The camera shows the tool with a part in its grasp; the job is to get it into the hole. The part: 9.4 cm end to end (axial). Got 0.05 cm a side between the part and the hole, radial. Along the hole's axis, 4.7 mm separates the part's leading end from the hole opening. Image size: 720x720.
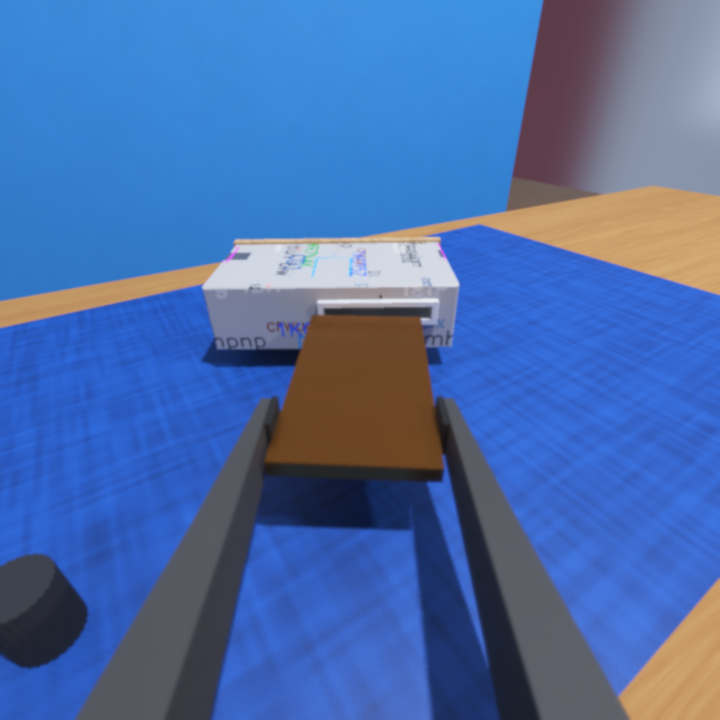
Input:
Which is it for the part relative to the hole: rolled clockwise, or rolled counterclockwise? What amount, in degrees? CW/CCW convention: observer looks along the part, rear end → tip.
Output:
1° clockwise

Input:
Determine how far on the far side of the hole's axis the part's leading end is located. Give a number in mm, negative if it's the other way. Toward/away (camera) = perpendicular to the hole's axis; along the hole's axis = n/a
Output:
1.3

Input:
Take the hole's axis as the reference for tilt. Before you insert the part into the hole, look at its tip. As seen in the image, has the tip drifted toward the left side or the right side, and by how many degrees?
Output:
The right side, 3 degrees

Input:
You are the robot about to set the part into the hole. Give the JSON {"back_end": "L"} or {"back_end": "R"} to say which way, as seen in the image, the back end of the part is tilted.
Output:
{"back_end": "L"}

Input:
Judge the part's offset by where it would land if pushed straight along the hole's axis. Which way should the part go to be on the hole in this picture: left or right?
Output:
right

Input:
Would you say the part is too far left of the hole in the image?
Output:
Yes

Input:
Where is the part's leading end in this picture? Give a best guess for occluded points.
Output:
(366, 321)

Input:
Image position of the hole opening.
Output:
(377, 313)

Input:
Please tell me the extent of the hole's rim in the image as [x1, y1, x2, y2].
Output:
[323, 306, 432, 321]

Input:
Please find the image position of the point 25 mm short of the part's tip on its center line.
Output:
(363, 348)

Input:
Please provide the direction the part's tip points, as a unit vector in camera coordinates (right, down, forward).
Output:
[0.05, -0.55, 0.83]

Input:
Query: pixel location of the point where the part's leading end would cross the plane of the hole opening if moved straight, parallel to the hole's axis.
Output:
(366, 316)

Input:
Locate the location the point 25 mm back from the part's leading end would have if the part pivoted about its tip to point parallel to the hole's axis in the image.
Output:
(366, 348)
